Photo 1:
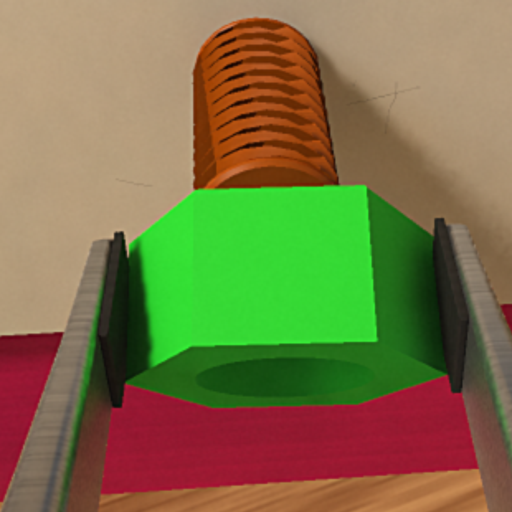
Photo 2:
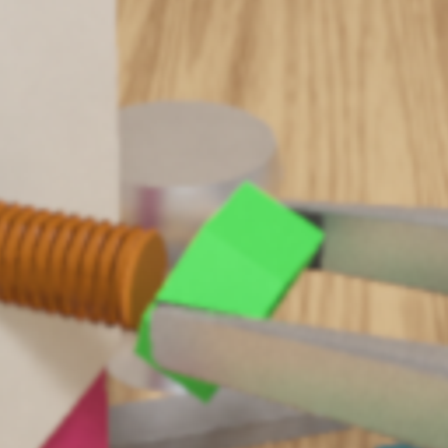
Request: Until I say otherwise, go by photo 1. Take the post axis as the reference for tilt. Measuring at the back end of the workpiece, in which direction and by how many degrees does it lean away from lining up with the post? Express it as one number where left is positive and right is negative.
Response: +3.8°
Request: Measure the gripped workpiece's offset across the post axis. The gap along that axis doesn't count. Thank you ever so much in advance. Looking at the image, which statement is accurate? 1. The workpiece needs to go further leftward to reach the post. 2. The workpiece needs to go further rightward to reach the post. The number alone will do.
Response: 1
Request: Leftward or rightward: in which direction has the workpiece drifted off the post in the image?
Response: Rightward
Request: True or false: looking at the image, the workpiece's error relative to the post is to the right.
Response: True
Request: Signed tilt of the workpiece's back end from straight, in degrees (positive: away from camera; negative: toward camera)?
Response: +25.5°
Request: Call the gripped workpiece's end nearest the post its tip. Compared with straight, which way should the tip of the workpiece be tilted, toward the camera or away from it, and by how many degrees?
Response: Away from the camera, 25.5°
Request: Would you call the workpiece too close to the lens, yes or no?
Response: Yes
